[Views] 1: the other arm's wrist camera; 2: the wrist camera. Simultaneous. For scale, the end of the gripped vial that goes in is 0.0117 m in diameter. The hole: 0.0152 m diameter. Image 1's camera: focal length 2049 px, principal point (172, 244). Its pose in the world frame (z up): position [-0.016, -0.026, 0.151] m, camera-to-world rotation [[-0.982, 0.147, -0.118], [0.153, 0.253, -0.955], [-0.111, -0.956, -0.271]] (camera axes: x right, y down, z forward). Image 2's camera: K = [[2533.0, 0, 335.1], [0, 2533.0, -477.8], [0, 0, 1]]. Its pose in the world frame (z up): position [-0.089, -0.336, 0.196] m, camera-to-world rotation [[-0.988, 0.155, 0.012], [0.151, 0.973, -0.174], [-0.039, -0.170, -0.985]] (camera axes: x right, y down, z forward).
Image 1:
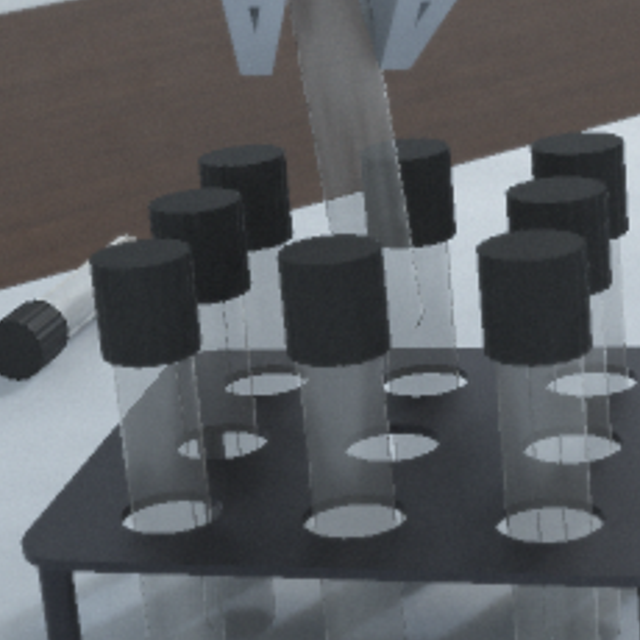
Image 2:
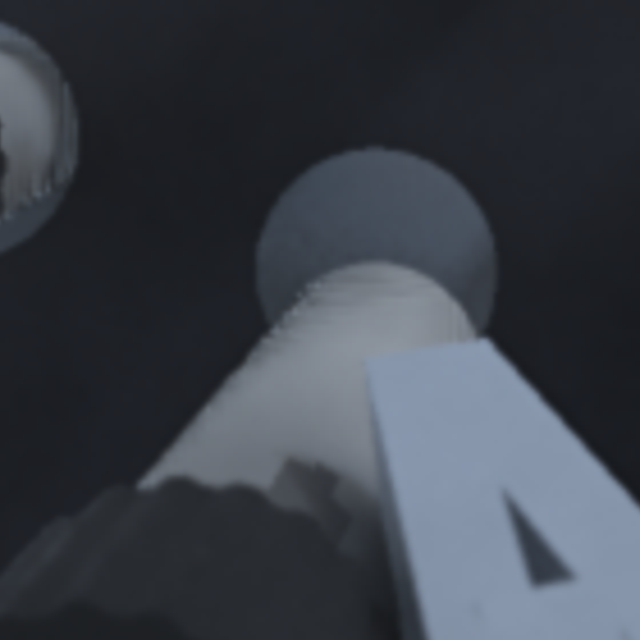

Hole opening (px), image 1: (392, 442)
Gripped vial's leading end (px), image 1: (386, 324)
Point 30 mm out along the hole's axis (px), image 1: (375, 258)
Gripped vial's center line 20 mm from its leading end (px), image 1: (364, 200)
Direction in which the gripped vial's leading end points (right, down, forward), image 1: [0.19, 0.93, 0.30]
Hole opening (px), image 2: (376, 273)
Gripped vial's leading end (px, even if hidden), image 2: (378, 370)
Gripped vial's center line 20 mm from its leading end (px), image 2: (332, 452)
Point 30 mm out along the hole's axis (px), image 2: (362, 345)
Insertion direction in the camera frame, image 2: [0.04, 0.17, 0.98]
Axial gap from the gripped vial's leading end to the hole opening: 20.2 mm
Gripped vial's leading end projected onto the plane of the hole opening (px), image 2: (385, 318)
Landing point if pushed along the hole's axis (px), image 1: (397, 448)

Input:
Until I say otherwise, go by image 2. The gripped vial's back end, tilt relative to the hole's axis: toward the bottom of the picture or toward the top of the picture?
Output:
Down

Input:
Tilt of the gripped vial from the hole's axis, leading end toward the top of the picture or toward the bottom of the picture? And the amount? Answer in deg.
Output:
Up, 2°

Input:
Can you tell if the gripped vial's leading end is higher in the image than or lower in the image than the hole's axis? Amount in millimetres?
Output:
Lower, 2.7 mm

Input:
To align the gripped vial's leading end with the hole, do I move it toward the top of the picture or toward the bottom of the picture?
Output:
Up

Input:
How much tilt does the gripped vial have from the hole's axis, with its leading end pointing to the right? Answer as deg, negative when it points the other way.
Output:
5

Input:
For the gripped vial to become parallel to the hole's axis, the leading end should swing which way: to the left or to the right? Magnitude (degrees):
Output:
Left, 5°
